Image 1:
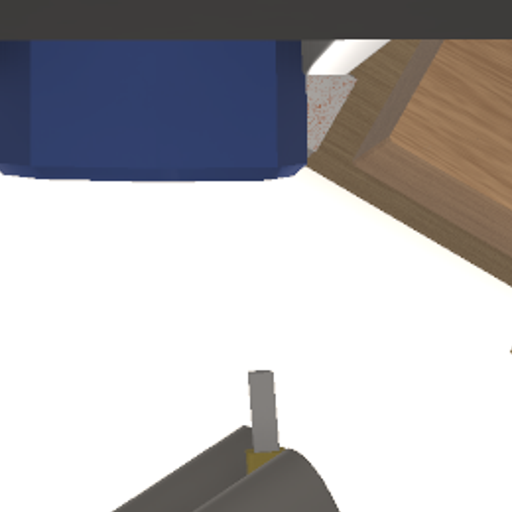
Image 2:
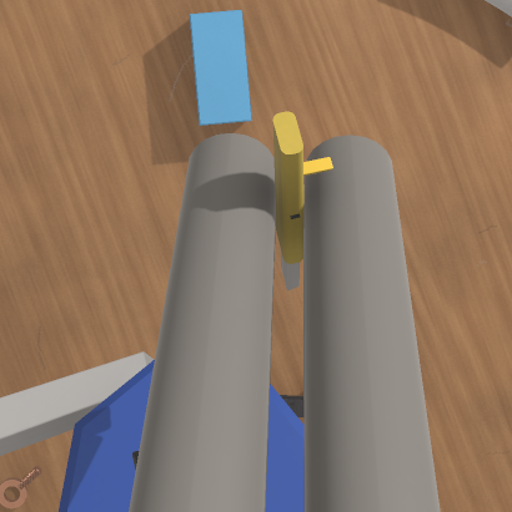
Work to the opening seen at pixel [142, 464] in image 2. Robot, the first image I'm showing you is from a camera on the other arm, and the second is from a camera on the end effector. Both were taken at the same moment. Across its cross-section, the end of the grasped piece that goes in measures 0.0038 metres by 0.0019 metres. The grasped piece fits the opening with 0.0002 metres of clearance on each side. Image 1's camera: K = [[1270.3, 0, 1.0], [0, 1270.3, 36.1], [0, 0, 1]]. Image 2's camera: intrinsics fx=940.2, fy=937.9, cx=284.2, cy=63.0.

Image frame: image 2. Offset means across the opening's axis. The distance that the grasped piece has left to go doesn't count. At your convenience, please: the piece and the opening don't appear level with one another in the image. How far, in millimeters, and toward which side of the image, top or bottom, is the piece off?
Toward the top, 19.5 mm

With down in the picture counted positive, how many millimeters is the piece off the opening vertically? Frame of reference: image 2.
-19.5 mm

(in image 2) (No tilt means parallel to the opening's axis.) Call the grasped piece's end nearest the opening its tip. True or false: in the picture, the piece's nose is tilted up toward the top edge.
False

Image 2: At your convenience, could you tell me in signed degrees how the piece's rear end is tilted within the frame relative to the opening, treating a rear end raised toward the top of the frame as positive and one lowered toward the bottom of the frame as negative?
+4°

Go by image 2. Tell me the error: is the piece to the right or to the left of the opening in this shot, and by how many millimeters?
To the right, 22.5 millimeters

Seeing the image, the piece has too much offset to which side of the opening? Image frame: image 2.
The right

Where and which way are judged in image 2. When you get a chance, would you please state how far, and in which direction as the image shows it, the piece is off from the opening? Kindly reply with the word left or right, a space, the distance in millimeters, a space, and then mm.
right 22.5 mm

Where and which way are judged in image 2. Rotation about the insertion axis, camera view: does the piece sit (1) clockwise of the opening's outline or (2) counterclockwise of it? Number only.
1
